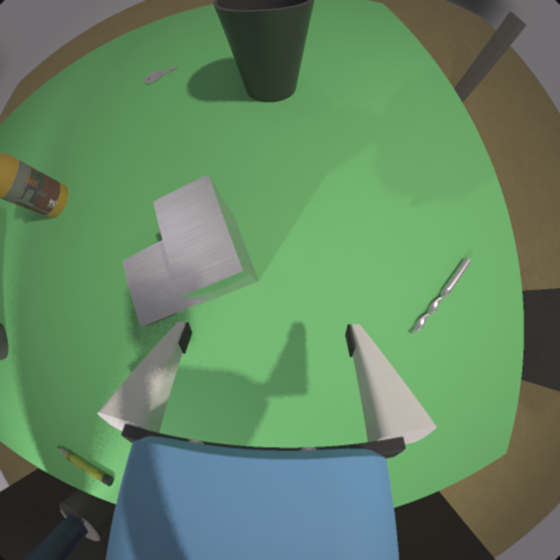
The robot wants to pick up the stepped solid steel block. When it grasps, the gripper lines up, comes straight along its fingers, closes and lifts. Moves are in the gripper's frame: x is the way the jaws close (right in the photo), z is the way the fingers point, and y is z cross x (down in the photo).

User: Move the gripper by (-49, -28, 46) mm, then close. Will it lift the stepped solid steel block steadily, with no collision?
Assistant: No

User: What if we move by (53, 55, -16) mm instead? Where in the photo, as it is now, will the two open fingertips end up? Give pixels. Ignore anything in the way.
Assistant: (285, 402) and (405, 393)
